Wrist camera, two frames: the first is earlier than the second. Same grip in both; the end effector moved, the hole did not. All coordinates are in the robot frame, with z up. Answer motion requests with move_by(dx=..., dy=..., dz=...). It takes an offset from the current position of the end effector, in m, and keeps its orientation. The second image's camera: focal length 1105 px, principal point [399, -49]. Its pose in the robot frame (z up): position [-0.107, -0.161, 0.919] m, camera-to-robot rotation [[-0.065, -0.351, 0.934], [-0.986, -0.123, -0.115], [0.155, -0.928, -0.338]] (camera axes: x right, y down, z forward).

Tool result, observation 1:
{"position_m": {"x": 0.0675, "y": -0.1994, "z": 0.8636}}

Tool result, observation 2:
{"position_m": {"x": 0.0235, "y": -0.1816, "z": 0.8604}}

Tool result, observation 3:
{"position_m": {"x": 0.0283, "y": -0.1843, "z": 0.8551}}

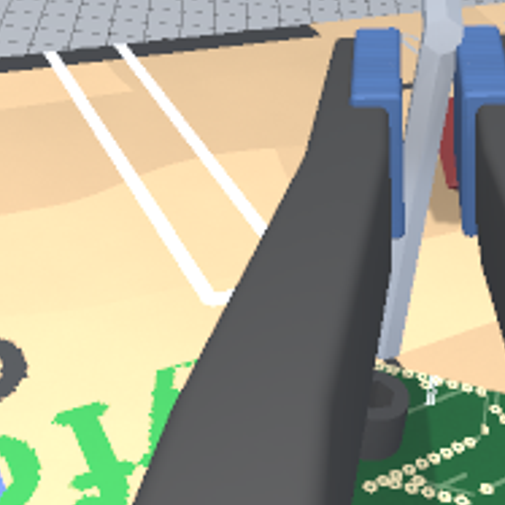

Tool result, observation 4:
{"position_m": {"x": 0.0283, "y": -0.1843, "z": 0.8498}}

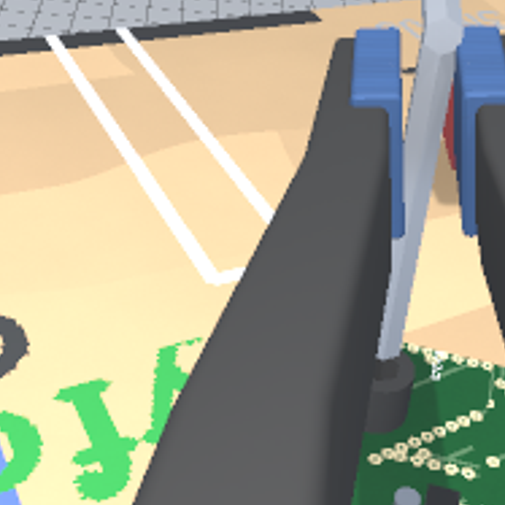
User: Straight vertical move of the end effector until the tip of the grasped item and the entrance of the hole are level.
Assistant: move_by(dx=0.0000, dy=0.0000, dz=-0.0033)

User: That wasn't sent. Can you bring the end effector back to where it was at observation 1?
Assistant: move_by(dx=0.0392, dy=-0.0151, dz=0.0138)
